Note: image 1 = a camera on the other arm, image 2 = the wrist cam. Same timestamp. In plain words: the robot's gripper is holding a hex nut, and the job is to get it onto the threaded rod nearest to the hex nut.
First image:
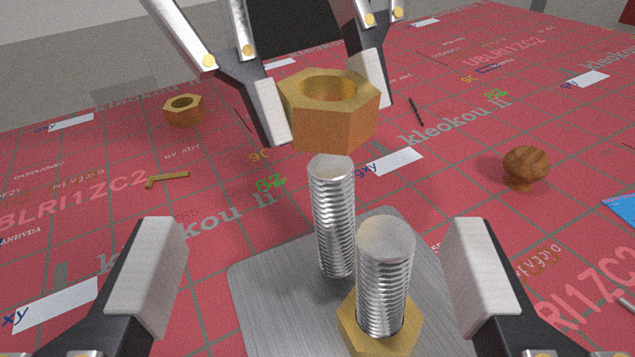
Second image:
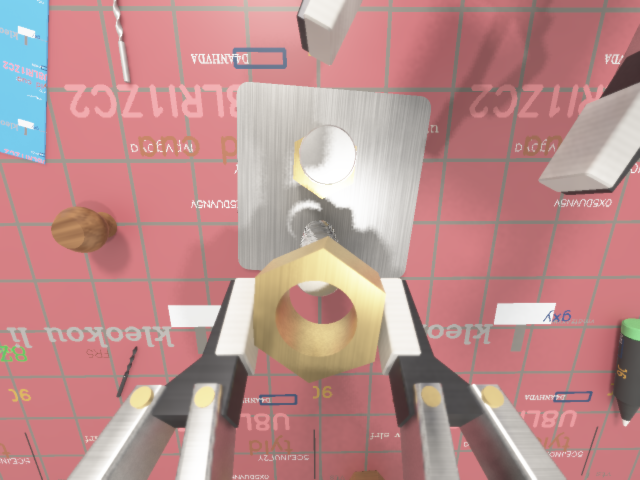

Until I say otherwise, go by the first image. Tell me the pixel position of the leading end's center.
(325, 129)
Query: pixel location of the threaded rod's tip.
(330, 164)
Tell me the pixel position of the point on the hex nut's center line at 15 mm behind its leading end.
(327, 99)
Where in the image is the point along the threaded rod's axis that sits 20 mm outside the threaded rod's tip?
(327, 130)
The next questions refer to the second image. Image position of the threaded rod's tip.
(319, 273)
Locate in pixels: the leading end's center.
(321, 293)
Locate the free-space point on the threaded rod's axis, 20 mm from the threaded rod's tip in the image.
(319, 292)
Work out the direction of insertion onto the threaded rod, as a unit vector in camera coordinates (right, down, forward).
[-0.01, -0.26, 0.97]
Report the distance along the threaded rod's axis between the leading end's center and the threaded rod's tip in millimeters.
20.8 mm
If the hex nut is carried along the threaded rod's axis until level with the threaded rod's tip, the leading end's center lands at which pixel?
(321, 274)
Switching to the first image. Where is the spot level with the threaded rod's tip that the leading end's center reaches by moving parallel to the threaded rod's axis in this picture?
(328, 164)
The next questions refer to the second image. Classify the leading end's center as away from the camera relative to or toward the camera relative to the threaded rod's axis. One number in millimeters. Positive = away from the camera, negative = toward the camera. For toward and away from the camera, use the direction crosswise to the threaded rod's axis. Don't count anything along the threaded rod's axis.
+0.2
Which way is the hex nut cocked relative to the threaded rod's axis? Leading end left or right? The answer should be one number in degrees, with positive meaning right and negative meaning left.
+6
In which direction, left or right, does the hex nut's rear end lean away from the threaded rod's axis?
left
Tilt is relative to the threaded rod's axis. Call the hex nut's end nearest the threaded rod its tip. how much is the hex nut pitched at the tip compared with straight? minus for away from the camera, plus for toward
-2°
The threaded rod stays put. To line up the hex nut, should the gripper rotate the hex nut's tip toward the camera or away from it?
Rotate the tip 2° toward the camera.
